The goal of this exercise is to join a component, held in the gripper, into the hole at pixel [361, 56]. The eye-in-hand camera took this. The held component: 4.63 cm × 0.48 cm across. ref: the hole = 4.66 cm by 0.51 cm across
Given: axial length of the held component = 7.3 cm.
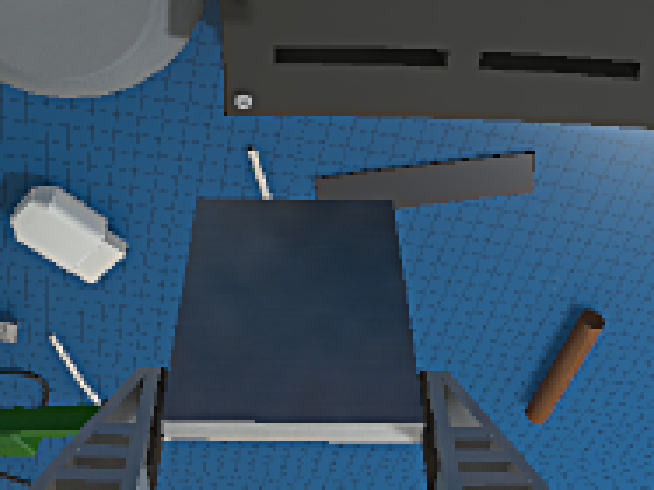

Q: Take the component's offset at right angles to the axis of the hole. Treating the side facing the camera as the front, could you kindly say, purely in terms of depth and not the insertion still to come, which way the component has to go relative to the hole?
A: Toward the front

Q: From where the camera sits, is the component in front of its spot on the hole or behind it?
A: behind

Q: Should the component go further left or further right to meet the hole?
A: right

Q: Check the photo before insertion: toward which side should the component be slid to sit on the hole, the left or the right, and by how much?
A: The right, 19.4 mm

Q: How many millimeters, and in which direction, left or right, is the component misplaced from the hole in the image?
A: 19.4 mm, left

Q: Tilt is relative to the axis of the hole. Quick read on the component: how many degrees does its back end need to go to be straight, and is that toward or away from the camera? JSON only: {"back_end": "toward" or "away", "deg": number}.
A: {"back_end": "away", "deg": 2}
